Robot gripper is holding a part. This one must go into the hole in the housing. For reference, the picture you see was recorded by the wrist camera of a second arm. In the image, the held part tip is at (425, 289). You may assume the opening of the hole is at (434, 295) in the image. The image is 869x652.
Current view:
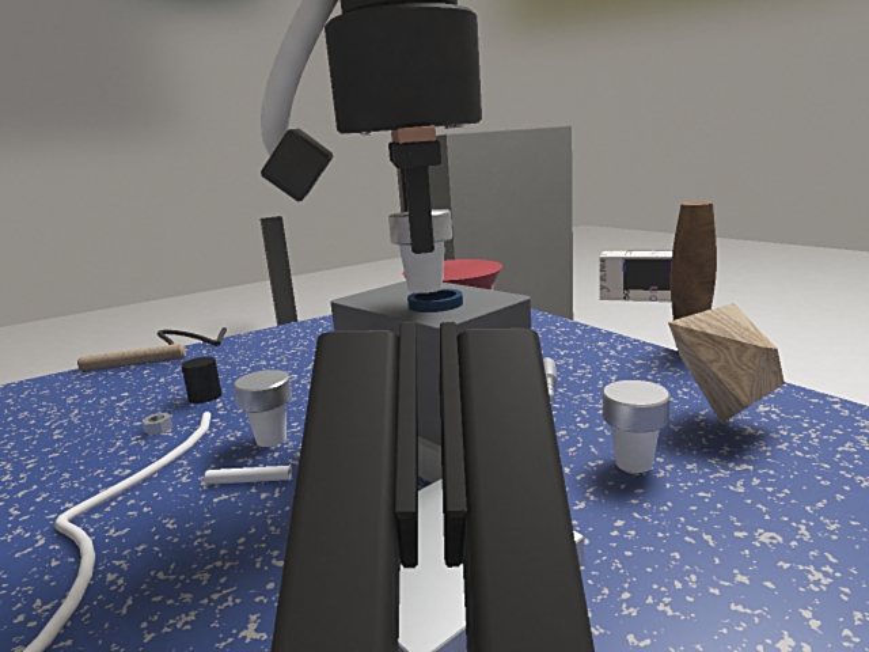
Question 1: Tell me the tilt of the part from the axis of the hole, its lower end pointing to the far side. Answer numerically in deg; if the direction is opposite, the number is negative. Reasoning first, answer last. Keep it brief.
If it were straight, the part would be seen about 77° from end-on
It's seen about 80° from end-on
Its rear end leans 80 - 77 = 3° to the far side, so its lower end points to the near side
Answer: -3

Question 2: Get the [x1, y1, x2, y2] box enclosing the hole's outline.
[413, 289, 456, 300]

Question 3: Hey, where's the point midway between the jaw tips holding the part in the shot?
(419, 244)

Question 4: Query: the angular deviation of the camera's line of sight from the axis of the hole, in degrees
76°

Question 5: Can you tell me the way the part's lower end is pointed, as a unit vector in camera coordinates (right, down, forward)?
[0.08, 0.97, 0.24]

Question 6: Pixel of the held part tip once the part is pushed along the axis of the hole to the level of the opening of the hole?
(426, 296)

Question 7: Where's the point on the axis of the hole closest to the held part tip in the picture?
(434, 287)

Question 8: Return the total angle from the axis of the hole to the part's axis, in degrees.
3°
